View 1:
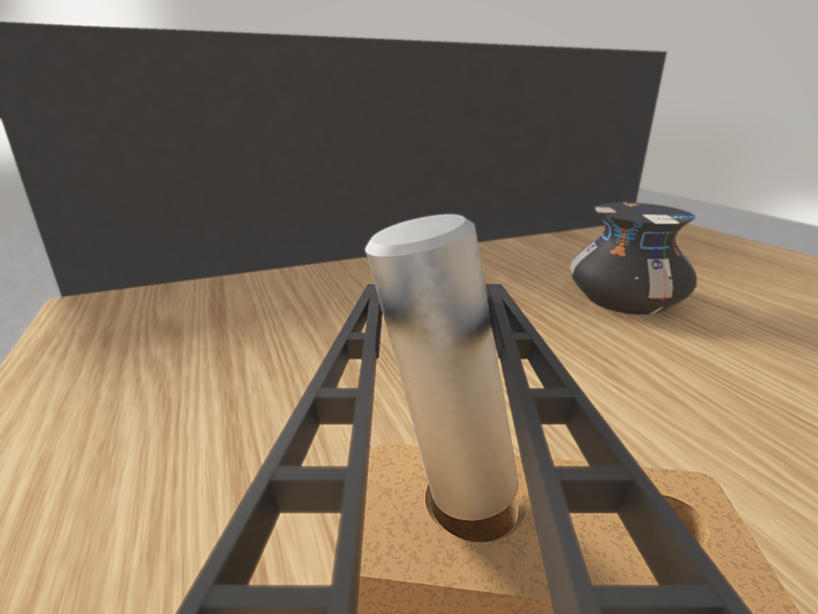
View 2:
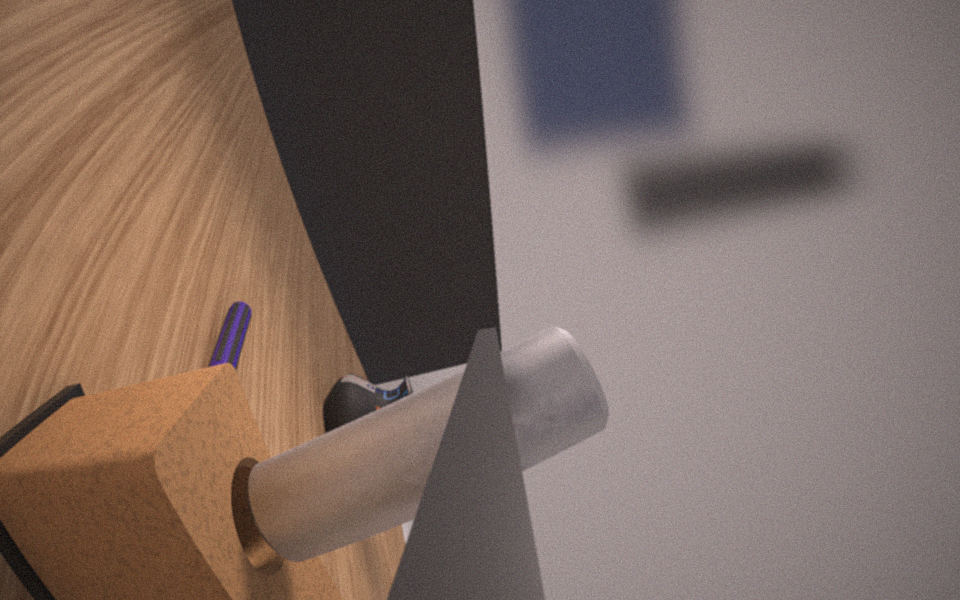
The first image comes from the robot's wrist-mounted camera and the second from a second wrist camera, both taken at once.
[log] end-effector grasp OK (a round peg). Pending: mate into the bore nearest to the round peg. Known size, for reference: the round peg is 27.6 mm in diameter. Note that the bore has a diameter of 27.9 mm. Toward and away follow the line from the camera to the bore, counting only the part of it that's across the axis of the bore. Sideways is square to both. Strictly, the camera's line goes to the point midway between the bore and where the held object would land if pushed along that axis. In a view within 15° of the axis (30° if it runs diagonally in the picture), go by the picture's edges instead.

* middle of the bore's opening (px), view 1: [474, 499]
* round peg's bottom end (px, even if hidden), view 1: [475, 488]
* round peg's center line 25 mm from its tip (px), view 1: [461, 425]
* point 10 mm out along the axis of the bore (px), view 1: [476, 475]
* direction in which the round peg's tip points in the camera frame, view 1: [0.22, 0.90, 0.38]
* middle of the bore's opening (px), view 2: [260, 516]
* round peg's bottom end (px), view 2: [276, 514]
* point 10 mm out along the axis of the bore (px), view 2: [295, 511]
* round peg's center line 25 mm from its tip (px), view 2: [357, 481]
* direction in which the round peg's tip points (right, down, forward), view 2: [-0.90, 0.43, -0.05]
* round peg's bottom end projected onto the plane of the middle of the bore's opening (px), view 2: [260, 516]
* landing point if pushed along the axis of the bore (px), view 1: [474, 499]

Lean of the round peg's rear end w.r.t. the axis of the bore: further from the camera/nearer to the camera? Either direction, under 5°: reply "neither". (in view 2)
nearer

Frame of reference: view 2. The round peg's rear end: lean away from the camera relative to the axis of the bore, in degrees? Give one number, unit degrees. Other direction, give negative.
-7

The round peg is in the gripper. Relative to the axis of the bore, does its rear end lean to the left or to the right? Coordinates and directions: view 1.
left

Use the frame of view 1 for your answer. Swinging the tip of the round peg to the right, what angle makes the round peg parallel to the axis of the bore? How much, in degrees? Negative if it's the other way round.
-13
